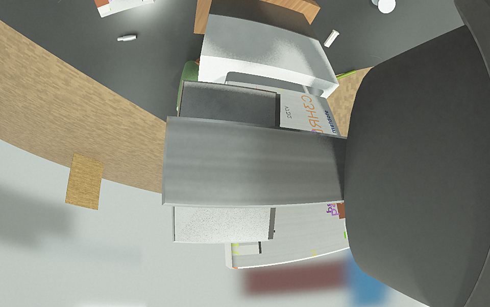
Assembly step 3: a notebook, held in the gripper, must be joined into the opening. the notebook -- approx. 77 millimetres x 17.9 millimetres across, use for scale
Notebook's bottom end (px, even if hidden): (277, 97)
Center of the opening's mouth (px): (277, 88)
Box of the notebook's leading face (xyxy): [222, 80, 326, 111]
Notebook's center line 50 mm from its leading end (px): (291, 159)
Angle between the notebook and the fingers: 63 degrees
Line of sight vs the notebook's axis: 46 degrees
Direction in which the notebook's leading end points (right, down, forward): [-0.06, -0.87, 0.48]
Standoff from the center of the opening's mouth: 9.2 mm
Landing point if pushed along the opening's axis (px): (275, 87)
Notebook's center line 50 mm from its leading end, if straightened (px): (287, 163)
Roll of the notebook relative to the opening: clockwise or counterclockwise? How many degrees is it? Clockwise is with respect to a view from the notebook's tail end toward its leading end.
Counterclockwise, 2 degrees
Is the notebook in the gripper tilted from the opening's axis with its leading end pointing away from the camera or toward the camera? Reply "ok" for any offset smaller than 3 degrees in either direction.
Away
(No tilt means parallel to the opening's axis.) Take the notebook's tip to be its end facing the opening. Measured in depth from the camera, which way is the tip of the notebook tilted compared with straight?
Away from the camera
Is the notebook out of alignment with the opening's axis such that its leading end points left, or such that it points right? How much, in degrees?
Left, 3 degrees
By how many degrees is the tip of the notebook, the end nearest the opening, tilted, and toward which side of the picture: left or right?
3° to the left
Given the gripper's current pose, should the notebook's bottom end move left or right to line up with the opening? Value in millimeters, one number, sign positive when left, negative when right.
-0.7
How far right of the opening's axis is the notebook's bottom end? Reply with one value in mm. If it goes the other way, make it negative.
-0.7
